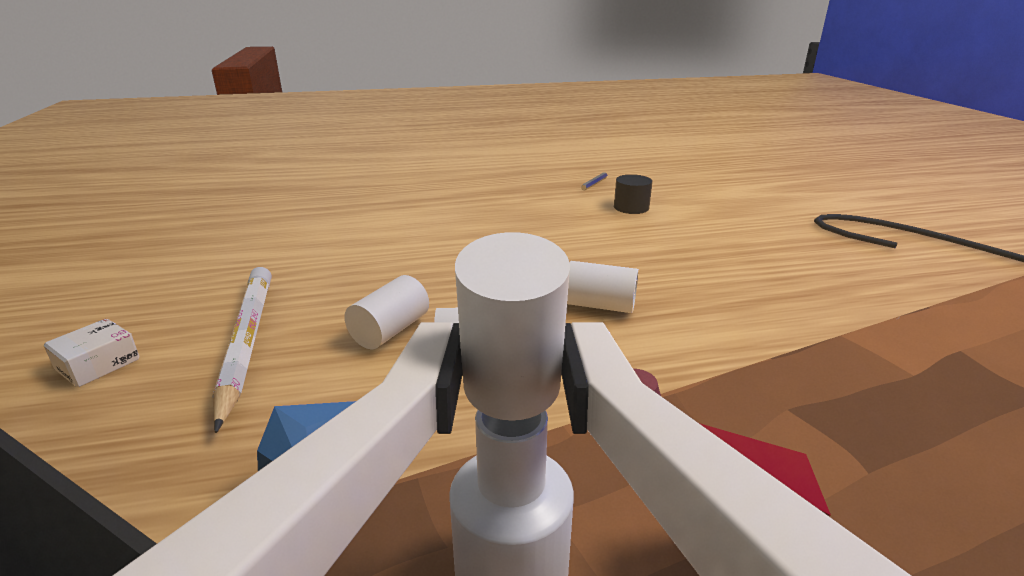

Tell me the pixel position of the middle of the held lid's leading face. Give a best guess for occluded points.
(511, 382)

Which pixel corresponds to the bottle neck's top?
(511, 416)

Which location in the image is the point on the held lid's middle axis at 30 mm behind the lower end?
(512, 270)

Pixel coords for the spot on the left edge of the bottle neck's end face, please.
(475, 416)

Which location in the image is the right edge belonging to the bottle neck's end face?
(547, 416)

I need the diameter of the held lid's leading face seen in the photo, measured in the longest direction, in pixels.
97 px

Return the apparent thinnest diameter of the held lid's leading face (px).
72 px

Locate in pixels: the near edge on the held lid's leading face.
(511, 421)

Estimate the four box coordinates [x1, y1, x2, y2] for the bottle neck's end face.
[475, 393, 547, 441]

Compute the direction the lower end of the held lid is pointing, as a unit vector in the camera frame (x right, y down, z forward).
[0.00, 0.78, 0.63]

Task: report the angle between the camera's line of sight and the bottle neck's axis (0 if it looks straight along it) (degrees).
49.2°

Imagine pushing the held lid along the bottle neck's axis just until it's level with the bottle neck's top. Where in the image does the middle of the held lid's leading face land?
(511, 416)

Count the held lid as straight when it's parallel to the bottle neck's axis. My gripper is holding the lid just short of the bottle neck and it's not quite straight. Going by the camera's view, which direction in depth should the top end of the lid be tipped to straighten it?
Away from the camera
